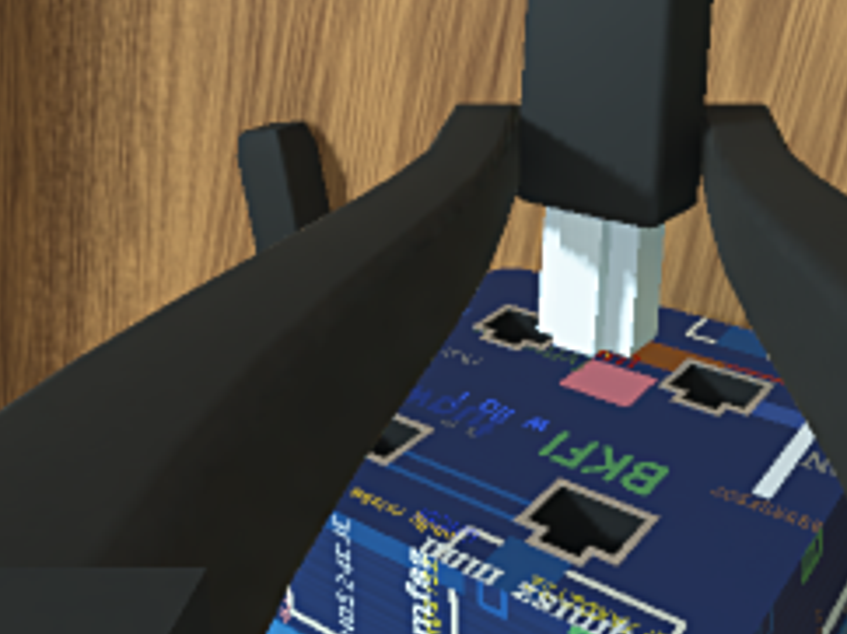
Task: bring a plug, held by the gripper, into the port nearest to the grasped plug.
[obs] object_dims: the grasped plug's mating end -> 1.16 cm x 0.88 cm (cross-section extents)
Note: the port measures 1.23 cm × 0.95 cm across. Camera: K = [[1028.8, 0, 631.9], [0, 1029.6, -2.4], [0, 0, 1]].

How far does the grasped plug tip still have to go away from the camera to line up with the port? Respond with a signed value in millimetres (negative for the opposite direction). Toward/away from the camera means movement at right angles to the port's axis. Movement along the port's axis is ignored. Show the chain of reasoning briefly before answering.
Leading end at x=597, y=334, port at x=586, y=519
Gap along the axis ≈ 24.6 mm
Pushed straight in, it lands at x=598, y=533
Its miss has a component of 13.8 px nearer to the camera
Scale that way ≈ 5.73 px/mm
Offset = 13.8 / 5.73 = 2.4 mm
So: +2.4

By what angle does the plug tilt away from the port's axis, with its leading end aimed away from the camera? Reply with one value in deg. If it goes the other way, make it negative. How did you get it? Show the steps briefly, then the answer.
Leading end at x=597, y=334
30 mm back along its center line: x=615, y=69
If it were straight, that would be at x=595, y=73
The difference has a component of 5.6 px further from the camera
At about 2.17 px/mm, that's 5.6 / 2.17 = 2.6 mm
Its tail end leans asin(2.6 / 30) = 5° that way, so its leading end points nearer to the camera
So: -5

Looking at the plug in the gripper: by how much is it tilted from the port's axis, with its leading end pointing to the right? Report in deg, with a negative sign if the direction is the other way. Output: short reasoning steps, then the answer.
Leading end at x=597, y=334
30 mm back along its center line: x=615, y=69
If it were straight, that would be at x=595, y=73
The difference has a component of 20.4 px to the right
At about 9.22 px/mm, that's 20.4 / 9.22 = 2.2 mm
Its tail end leans asin(2.2 / 30) = 4° that way, so its leading end points to the left
So: -4

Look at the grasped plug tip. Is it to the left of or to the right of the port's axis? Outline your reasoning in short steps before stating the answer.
Leading end at x=597, y=334, port at x=586, y=519
Gap along the axis ≈ 24.6 mm
Pushed straight in, it lands at x=598, y=533
Its miss has a component of 11.9 px to the right
Scale that way ≈ 8.55 px/mm
Offset = 11.9 / 8.55 = 1.4 mm
So: right
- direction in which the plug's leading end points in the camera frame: [-0.07, 0.99, 0.08]
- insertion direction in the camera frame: [0.00, 0.99, 0.16]
